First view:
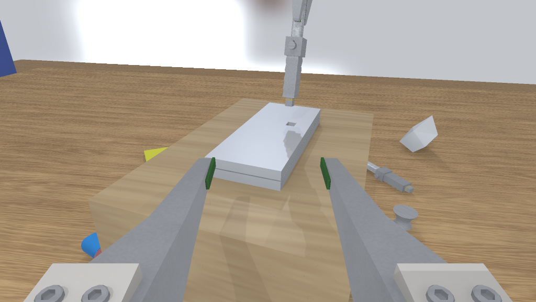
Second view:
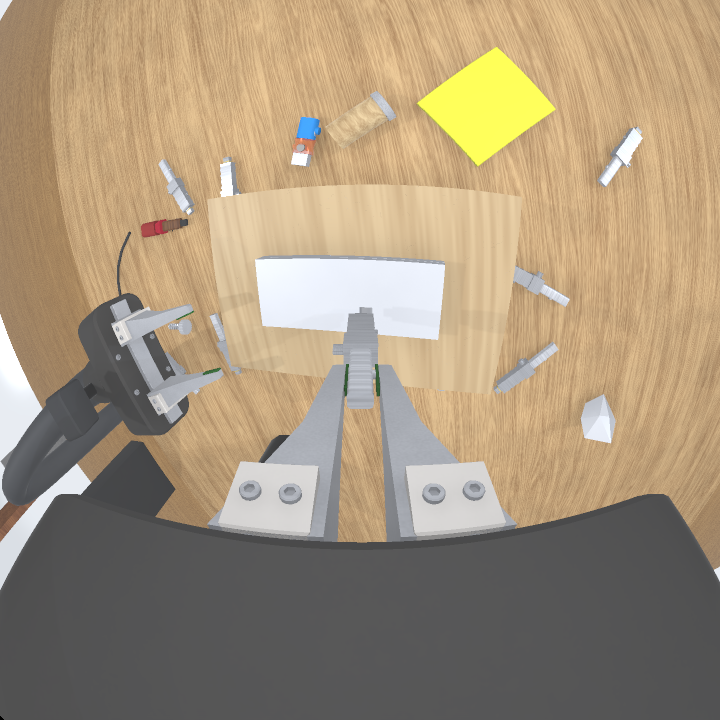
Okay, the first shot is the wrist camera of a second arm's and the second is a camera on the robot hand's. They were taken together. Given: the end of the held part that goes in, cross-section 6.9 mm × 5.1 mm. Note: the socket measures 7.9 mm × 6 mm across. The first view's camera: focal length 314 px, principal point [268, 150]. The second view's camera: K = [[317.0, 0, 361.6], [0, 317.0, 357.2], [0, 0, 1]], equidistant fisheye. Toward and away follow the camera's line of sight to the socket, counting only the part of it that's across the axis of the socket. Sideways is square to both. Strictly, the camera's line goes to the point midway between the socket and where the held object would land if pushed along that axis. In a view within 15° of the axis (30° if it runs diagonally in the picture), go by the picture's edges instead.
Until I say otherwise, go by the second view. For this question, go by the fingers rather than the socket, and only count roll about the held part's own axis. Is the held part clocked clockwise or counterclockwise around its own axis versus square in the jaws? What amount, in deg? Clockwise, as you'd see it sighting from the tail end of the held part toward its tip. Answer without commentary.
0°

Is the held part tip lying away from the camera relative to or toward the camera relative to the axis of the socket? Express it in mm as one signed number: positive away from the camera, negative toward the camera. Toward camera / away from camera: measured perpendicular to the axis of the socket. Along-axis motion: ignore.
-1.8

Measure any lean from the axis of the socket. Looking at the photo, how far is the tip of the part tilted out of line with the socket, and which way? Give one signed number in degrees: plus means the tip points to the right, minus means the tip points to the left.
-10°

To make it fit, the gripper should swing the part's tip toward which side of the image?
Right
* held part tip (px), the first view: [289, 105]
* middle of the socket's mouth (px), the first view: [291, 123]
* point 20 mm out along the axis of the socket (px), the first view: [292, 98]
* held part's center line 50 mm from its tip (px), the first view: [297, 34]
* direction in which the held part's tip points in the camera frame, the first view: [-0.09, 0.96, 0.25]
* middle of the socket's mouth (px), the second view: [365, 312]
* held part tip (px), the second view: [361, 317]
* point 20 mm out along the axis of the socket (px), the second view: [358, 324]
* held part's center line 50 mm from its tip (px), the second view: [360, 358]
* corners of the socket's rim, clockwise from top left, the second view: [359, 307], [371, 308], [371, 317], [359, 316]
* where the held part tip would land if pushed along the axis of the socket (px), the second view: [365, 309]
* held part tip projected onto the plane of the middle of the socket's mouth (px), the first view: [288, 123]

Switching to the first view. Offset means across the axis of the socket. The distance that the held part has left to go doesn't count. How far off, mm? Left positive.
2.0 mm

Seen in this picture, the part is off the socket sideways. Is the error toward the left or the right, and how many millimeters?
Toward the left, 2.0 mm
